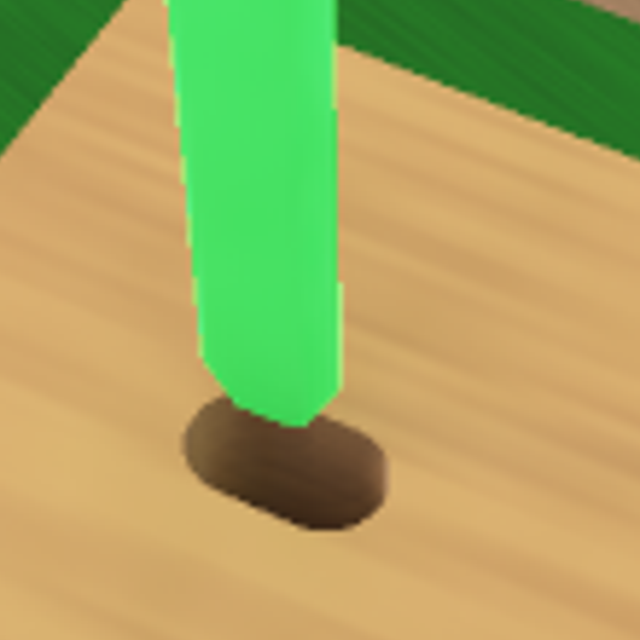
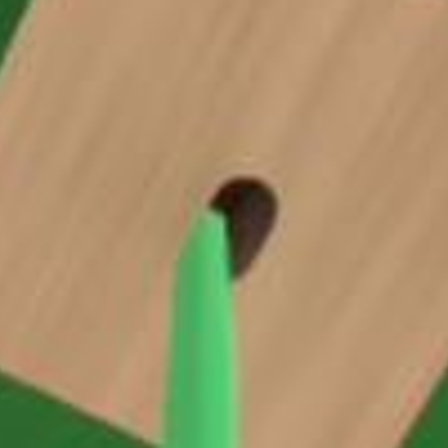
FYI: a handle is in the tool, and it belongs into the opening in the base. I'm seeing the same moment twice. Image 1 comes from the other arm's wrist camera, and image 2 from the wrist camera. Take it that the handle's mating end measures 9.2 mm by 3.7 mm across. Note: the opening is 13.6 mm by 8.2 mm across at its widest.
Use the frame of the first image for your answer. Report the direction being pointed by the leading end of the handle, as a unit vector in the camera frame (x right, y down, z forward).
[-0.02, 0.53, 0.85]
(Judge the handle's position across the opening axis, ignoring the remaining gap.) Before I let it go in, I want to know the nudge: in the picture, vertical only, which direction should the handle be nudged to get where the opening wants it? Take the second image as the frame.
Up
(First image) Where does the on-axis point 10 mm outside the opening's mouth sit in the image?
[282, 365]
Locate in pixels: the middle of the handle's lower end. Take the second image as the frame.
[198, 238]
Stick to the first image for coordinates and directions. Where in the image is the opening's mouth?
[286, 460]
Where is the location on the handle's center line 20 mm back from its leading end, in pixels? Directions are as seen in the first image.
[261, 199]
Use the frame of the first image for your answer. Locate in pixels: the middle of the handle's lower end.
[272, 403]
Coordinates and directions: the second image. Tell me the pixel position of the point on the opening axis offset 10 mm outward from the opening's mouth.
[235, 249]
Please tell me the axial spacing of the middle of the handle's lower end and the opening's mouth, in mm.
0
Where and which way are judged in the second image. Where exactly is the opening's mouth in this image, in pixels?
[233, 230]
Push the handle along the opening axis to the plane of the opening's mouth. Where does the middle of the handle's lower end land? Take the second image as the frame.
[198, 238]
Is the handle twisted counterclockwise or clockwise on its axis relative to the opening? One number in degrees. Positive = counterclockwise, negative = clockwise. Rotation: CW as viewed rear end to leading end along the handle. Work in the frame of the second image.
3
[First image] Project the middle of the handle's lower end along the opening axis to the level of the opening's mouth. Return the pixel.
[272, 405]
